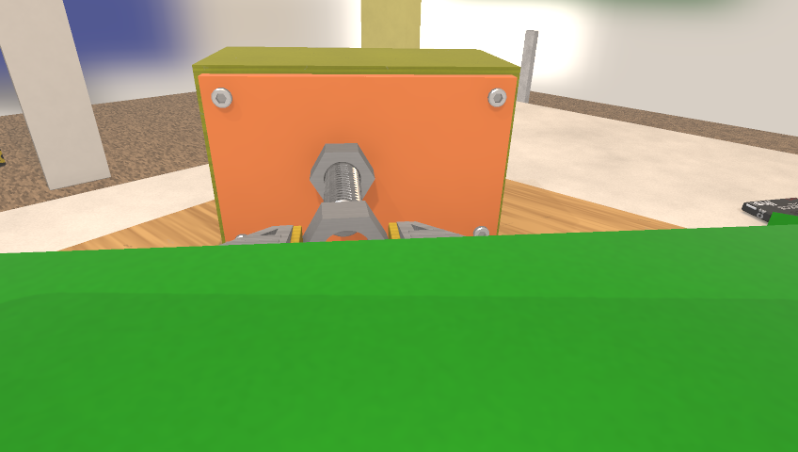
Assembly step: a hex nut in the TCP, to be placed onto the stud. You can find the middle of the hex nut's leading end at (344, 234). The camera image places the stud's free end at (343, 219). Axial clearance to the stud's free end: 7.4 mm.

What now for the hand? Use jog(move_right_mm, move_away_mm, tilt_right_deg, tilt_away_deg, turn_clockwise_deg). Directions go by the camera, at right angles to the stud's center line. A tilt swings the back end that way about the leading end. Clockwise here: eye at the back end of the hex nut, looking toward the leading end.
jog(-0.2, -0.1, -3, 1, 0)
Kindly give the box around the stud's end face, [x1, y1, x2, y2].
[322, 200, 363, 237]
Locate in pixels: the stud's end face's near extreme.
(343, 200)
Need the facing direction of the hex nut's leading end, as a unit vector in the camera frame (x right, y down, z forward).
[-0.17, -0.44, 0.88]
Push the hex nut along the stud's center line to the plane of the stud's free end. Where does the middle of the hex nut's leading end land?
(344, 219)
